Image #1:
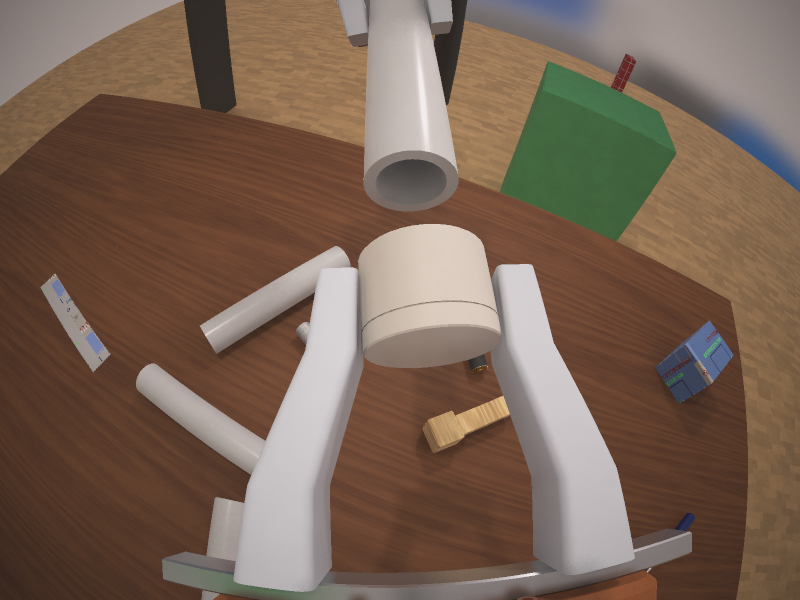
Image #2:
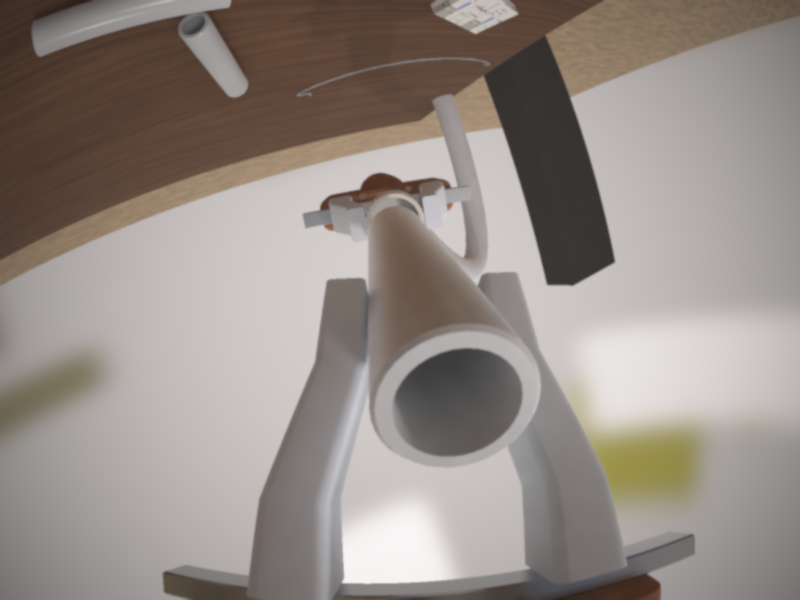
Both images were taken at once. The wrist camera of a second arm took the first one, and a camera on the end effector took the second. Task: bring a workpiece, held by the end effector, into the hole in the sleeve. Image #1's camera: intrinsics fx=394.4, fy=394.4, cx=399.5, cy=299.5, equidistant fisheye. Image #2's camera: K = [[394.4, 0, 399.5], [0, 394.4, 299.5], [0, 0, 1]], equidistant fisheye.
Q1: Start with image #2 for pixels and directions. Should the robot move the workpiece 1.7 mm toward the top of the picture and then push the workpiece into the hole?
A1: Not yet. Tilt the workpiece's tail end 3° to the left, pivoting on its leading end. Then make that move, and push it straight in.
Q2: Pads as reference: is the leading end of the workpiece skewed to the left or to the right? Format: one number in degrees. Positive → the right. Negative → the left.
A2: -3
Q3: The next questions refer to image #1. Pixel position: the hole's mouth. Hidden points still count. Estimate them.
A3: (421, 259)
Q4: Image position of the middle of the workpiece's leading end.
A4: (411, 183)
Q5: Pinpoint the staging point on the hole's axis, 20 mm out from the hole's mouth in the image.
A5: (413, 197)
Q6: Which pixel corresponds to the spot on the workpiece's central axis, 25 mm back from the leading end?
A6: (407, 125)
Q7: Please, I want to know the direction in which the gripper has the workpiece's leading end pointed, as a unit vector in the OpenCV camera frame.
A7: [0.04, 0.92, -0.40]
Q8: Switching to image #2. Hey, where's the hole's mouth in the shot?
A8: (395, 222)
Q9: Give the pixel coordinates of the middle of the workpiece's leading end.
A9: (396, 233)
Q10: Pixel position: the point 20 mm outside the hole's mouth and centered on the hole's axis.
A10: (395, 228)
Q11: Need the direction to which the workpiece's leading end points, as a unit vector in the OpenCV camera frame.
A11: [-0.08, -0.34, 0.94]
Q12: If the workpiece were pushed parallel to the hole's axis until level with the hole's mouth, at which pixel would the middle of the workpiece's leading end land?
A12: (395, 225)
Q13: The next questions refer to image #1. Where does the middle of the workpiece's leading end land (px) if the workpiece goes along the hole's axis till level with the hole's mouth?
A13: (421, 256)
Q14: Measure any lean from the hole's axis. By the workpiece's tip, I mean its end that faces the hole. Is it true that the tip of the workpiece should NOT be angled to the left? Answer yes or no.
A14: yes
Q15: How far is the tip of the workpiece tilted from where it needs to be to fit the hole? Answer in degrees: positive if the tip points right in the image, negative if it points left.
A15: -3°
